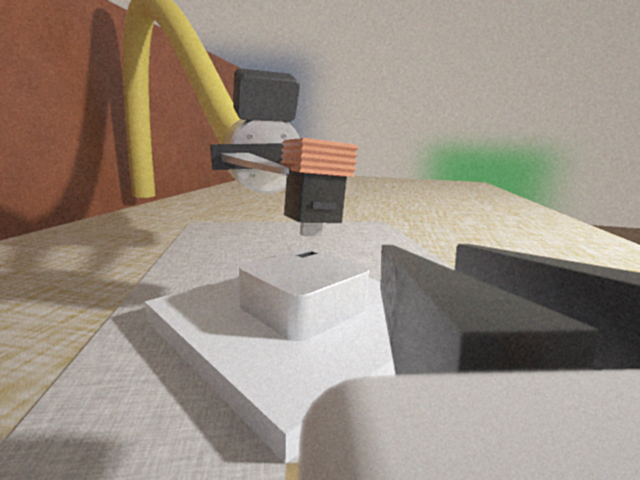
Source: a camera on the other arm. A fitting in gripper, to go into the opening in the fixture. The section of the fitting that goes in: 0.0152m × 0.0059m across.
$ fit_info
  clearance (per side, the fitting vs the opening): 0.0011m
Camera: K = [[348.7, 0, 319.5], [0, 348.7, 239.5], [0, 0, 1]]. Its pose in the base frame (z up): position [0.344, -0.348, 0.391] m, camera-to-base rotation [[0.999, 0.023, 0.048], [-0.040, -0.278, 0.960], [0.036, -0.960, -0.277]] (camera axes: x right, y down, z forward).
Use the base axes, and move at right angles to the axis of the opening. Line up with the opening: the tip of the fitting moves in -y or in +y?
+y
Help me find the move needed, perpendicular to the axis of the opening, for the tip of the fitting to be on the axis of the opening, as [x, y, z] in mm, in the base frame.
[-2.0, 14.5, 0.0]
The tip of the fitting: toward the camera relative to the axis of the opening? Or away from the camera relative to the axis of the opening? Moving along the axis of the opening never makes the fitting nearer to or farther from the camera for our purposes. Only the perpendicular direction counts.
Toward
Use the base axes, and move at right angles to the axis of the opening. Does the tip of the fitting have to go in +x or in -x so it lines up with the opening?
-x
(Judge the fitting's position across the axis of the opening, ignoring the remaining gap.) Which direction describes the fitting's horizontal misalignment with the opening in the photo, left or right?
Right
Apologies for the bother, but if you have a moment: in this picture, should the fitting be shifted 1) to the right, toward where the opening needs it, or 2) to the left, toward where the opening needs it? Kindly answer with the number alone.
2
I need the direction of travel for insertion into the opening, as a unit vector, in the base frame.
[0.00, 0.00, -1.00]
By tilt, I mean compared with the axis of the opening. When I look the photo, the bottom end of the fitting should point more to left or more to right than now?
right
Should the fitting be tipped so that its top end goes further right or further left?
left
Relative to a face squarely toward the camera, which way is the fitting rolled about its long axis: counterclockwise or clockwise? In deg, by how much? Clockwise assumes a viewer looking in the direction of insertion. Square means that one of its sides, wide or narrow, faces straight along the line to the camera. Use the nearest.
24° counterclockwise
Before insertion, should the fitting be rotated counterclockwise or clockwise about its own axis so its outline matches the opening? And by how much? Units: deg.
20° counterclockwise
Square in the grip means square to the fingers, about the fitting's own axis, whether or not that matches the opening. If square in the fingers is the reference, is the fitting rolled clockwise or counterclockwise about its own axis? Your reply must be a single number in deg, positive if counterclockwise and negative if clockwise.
1
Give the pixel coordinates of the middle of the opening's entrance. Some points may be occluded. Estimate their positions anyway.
x=307, y=254
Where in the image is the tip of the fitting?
x=310, y=235
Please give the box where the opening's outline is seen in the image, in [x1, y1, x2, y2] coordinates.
[295, 251, 318, 258]
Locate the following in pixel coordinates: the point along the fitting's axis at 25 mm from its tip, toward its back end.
x=313, y=201
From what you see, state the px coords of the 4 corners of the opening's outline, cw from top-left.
x=295, y=255, x=311, y=251, x=318, y=253, x=302, y=258
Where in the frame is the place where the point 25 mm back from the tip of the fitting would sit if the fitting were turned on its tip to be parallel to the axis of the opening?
x=311, y=201
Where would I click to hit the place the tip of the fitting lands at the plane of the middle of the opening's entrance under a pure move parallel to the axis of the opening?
x=309, y=260
